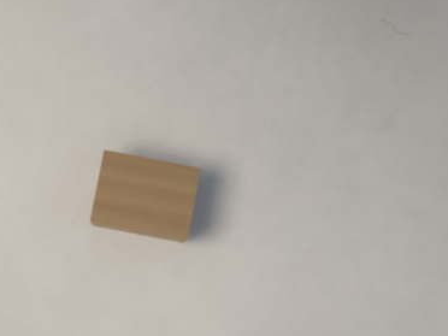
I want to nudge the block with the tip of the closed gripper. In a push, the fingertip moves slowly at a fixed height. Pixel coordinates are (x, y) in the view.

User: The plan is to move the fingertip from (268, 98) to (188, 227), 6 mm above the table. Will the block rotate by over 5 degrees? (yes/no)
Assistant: yes

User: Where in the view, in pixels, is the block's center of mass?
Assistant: (144, 197)
